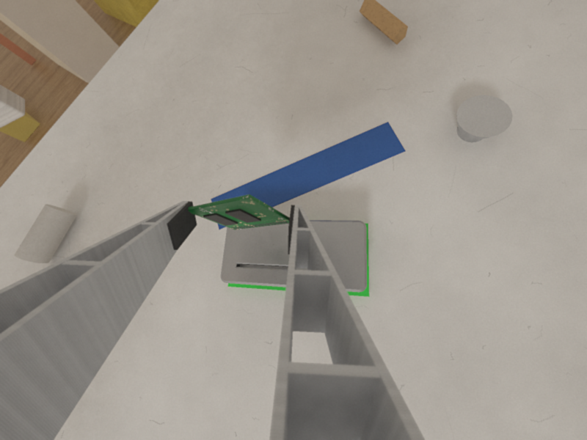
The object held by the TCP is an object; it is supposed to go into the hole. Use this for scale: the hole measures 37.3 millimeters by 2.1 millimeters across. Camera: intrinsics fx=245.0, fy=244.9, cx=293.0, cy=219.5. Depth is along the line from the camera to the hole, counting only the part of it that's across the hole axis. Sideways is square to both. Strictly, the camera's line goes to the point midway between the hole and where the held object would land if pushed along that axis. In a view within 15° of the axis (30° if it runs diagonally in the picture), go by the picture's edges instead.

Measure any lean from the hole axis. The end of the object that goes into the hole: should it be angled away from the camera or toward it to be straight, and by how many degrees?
Away from the camera, 21°

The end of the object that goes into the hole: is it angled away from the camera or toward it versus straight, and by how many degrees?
Toward the camera, 21°

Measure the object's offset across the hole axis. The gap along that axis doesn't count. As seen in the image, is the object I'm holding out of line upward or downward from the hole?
upward

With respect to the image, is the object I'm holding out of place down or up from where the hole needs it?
up

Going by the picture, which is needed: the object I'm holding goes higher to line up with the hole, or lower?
lower
